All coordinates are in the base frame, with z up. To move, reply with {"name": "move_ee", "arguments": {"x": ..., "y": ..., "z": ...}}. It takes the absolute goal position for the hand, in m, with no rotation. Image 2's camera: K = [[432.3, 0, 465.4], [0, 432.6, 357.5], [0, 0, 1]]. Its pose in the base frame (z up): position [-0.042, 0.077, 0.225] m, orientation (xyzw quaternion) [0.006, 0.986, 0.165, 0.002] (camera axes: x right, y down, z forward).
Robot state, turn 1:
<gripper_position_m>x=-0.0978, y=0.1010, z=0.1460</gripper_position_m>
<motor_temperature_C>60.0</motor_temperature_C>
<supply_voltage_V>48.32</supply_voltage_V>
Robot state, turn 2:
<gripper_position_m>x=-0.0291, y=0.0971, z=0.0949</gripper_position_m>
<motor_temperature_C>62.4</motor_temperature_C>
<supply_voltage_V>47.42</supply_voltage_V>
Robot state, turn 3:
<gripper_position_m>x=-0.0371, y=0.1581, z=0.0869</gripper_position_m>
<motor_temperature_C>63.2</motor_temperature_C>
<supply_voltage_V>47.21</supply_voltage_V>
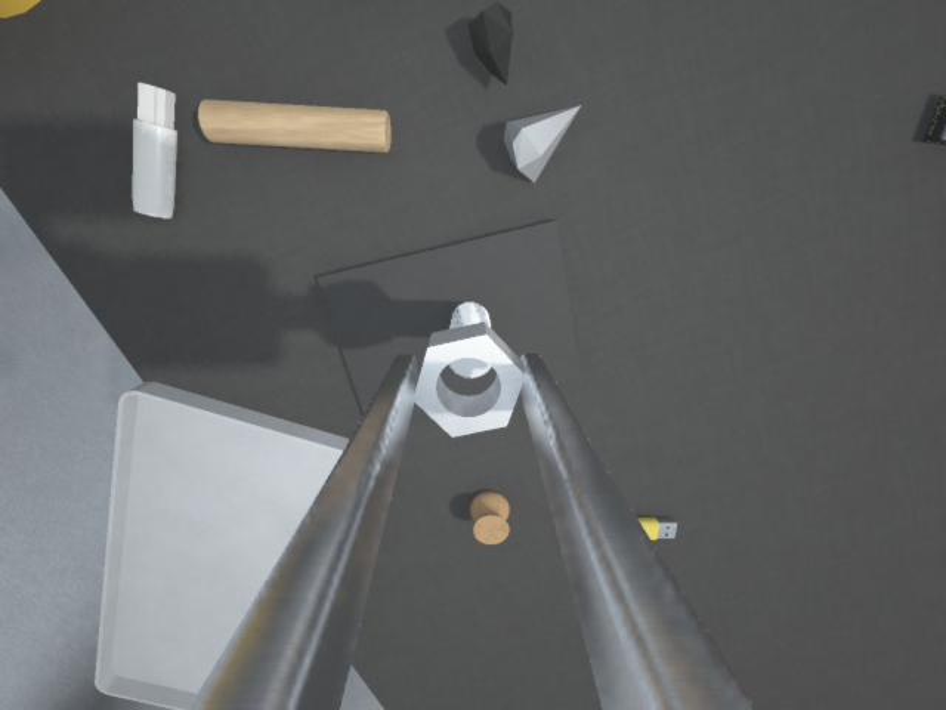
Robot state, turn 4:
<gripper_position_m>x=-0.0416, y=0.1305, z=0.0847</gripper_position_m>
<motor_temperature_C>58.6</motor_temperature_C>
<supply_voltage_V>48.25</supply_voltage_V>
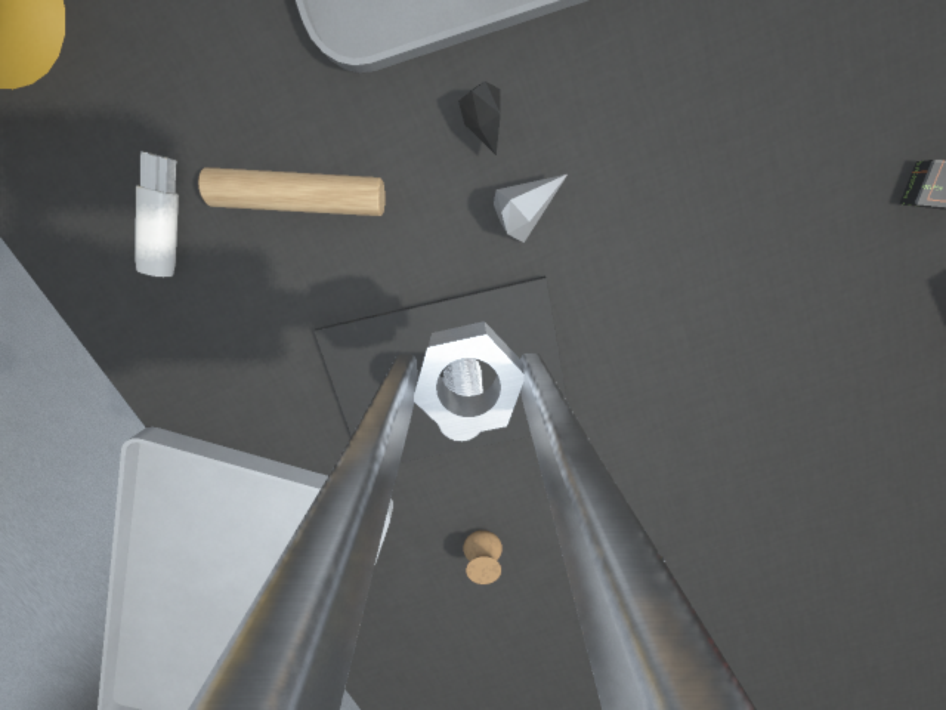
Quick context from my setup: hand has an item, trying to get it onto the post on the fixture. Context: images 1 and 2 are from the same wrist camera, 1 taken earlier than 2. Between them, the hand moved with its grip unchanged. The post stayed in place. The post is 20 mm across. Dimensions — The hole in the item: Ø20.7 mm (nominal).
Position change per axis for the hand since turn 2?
x=-0.0125, y=0.0334, z=-0.0102

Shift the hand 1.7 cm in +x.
{"name": "move_ee", "arguments": {"x": -0.0246, "y": 0.1305, "z": 0.0847}}
